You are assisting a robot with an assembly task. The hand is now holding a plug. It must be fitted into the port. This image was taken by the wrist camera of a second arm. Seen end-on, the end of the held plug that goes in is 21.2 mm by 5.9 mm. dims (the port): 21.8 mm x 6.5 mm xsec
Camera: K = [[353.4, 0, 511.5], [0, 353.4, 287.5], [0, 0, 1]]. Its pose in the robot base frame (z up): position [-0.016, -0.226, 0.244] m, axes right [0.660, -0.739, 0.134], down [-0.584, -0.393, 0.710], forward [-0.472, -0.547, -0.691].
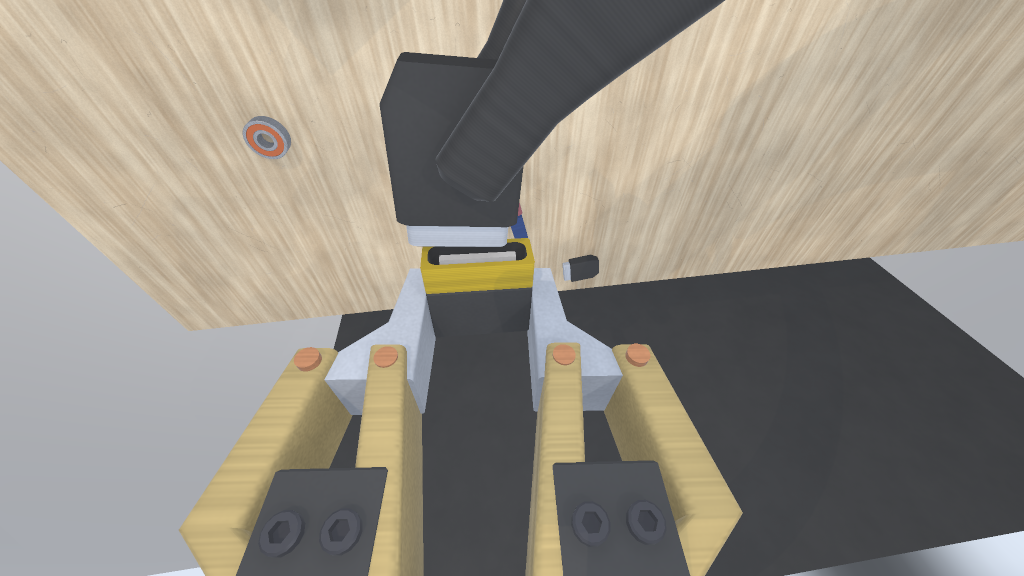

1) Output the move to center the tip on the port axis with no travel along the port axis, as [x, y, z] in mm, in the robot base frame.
[2.6, -3.0, 2.4]
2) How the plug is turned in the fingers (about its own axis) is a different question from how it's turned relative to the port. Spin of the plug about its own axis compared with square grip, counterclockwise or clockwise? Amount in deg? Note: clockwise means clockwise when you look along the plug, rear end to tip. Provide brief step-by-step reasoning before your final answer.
Across its tip, its midline runs from [408, 238] to [506, 239]
Square in the fingers, that would run from [408, 238] to [506, 239]
So it's rolled about 0°
Answer: 0 deg
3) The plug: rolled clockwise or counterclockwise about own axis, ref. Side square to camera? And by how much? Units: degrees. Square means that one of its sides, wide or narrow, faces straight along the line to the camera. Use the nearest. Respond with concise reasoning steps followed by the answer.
Across its tip, its midline runs from [408, 238] to [506, 239]
Square to the camera, that would run from [408, 238] to [506, 239]
So it's rolled about 0°
Answer: 0 deg
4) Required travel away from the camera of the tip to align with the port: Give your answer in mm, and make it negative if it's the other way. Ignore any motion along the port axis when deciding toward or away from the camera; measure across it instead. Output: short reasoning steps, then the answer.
Tip at [458, 239], port at [477, 253]
Gap along the axis ≈ 2.3 mm
Pushed straight in, it lands at [459, 247]
Its miss has a component of 6.9 px farther from the camera
Scale that way ≈ 2.83 px/mm
Offset = 6.9 / 2.83 = 2.4 mm
Answer: -2.4
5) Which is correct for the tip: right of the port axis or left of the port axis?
Left
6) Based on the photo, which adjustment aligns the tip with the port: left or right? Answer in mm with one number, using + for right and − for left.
+3.9
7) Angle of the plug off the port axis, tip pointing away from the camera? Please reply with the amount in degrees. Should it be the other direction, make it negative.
-2
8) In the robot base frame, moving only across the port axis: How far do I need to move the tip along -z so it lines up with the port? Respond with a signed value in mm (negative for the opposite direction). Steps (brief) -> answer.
Move right ≈ 3.9 mm, along [0.65, -0.76, 0.00]
Move farther from the camera ≈ -2.4 mm, along [-0.01, 0.00, -1.00]
z: 3.9 × 0.0 + -2.4 × -1.0 = 2.4 mm
Answer: -2.4
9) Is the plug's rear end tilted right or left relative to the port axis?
Right
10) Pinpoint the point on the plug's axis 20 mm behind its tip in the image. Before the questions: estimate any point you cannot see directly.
[457, 148]
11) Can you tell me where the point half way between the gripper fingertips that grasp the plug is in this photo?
[460, 165]
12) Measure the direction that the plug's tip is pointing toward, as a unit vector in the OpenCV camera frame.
[-0.09, 0.73, 0.67]
